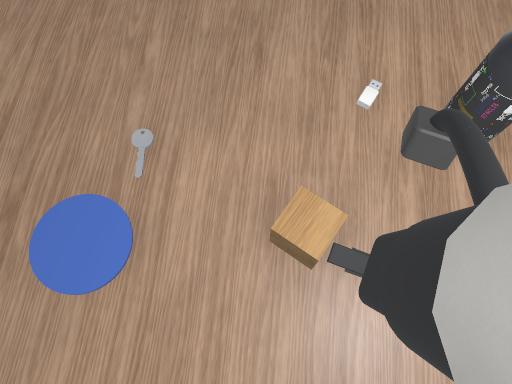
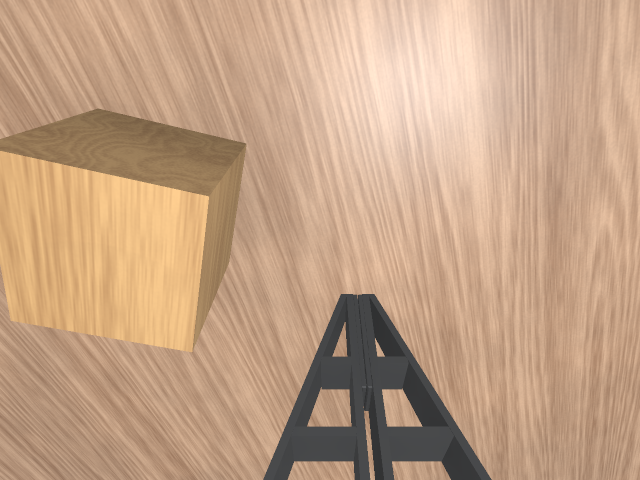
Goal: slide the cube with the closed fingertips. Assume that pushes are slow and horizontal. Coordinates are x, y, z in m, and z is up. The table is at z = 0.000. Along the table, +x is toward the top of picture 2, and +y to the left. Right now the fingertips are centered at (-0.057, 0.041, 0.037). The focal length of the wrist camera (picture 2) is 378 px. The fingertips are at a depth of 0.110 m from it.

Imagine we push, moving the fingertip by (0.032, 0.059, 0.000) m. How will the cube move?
It slides, and turns counterclockwise by about 20° (seen from above).

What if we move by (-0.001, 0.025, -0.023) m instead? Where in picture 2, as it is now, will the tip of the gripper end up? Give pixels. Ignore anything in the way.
(279, 268)

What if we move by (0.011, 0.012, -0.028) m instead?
(315, 228)
